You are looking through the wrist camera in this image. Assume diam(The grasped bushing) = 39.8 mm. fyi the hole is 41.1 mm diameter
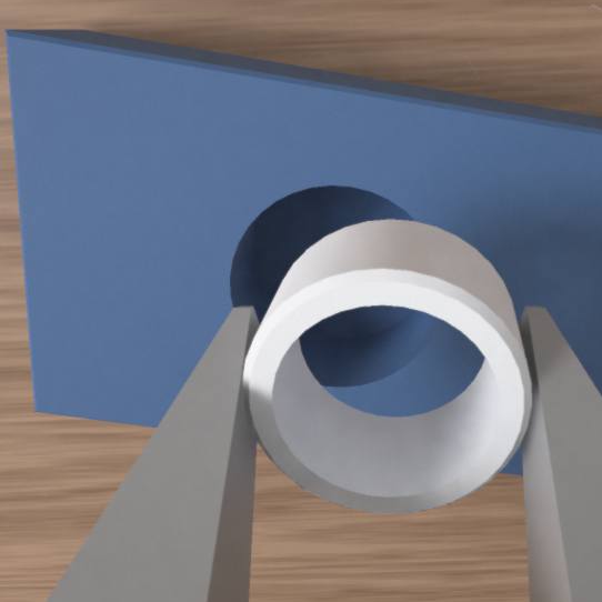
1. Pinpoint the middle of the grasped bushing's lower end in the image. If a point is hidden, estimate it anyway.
[393, 337]
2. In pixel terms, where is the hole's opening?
[337, 293]
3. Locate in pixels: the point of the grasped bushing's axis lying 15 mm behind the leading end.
[387, 386]
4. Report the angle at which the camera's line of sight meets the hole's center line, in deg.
20.8
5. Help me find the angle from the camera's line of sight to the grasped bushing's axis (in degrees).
27.7
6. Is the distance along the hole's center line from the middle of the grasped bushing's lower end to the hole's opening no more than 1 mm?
no
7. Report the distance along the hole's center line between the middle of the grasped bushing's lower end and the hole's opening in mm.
22.1 mm
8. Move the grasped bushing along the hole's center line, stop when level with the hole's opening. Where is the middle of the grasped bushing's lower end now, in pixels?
[392, 290]
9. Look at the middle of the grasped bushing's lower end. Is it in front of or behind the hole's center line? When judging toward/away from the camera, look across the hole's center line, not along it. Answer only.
in front
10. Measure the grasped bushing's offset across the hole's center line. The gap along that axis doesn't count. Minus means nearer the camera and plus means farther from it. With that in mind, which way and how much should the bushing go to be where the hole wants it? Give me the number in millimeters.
+1.6 mm
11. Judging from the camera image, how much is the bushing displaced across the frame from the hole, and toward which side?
10.6 mm toward the right
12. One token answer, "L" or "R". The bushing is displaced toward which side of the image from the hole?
R
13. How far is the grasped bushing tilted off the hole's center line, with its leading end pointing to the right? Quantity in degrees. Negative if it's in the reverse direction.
+2.9
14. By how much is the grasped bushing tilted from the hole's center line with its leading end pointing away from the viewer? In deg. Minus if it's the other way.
-3.8
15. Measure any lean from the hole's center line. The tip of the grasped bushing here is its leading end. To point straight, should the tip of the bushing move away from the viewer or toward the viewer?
away
